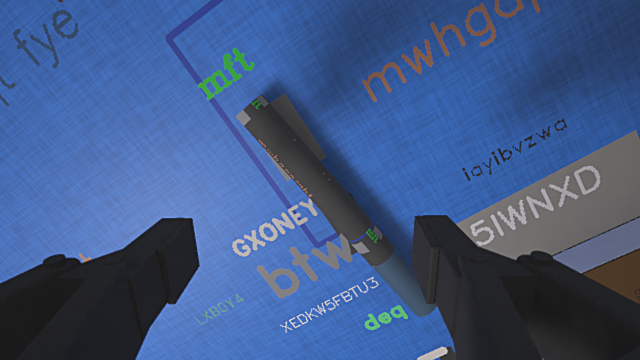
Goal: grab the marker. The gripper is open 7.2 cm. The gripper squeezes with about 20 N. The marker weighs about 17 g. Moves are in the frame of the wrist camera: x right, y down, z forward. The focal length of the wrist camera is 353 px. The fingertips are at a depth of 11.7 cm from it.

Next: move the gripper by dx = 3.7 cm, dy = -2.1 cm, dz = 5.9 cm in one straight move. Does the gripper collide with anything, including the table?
Yes

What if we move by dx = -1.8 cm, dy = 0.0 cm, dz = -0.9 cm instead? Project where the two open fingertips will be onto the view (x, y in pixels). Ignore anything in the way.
(129, 247) and (362, 245)

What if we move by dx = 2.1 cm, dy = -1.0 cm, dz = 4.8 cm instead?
(276, 203) and (430, 201)

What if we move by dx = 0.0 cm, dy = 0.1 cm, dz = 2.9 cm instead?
(221, 233) and (393, 231)

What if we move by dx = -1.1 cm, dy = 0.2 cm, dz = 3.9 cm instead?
(202, 230) and (363, 229)

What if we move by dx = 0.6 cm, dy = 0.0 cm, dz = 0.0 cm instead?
(214, 242) and (430, 240)

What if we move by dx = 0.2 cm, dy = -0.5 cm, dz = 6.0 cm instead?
(242, 211) and (384, 210)
